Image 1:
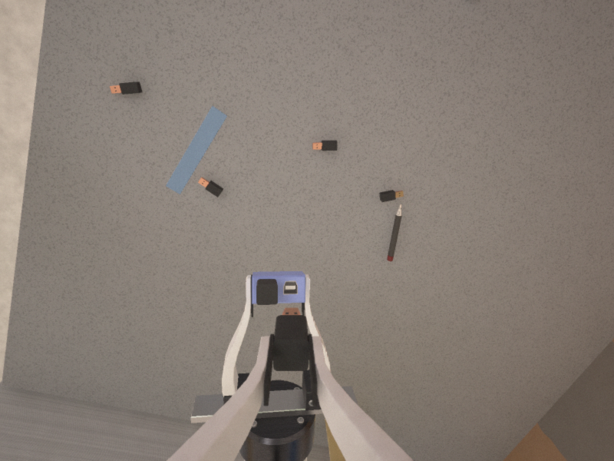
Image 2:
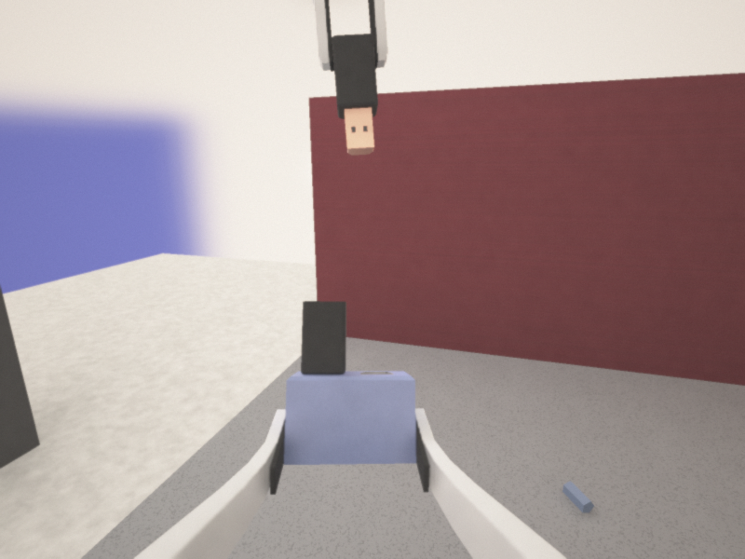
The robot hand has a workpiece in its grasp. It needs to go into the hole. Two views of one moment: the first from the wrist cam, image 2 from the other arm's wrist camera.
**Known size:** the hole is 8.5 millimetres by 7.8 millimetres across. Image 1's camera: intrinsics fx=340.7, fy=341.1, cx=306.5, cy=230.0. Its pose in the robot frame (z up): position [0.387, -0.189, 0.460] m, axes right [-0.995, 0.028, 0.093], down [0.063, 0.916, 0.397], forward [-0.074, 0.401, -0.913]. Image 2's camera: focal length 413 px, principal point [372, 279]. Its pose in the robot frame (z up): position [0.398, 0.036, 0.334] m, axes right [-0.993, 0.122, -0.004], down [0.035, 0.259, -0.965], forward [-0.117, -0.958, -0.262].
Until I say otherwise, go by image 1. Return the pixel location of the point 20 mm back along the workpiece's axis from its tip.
[291, 338]

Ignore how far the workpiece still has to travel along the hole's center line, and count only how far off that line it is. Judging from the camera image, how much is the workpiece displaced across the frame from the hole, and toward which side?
5.0 mm toward the left

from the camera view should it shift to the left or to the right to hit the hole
to the right

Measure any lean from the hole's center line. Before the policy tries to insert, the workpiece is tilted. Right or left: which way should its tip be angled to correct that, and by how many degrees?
Left, 4.9 degrees

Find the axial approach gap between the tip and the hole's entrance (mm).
66.2

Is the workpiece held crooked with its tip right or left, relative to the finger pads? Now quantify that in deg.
0.0 degrees

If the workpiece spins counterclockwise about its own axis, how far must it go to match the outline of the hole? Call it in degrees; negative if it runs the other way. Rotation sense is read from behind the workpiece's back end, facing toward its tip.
+0.3

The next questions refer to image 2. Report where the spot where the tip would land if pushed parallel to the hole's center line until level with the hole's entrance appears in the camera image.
[359, 373]

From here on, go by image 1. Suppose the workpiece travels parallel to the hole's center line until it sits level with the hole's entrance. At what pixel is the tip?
[282, 288]

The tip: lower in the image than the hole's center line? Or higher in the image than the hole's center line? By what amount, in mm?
0.4 mm lower

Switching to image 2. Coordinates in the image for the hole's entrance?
[376, 373]

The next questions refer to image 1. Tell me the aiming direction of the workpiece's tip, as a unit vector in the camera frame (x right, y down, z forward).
[-0.04, -0.18, 0.98]

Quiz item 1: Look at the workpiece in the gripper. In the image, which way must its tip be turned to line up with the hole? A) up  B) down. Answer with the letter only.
B

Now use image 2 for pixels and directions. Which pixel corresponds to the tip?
[360, 151]

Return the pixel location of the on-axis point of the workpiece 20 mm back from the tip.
[355, 85]

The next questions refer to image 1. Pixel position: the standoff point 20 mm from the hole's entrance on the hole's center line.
[293, 293]

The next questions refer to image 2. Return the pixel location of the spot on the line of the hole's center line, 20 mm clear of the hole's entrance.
[376, 303]

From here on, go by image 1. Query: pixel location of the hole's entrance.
[290, 287]

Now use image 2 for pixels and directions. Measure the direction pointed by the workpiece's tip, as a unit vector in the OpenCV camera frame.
[0.07, 1.00, 0.04]

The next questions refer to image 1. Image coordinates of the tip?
[291, 315]
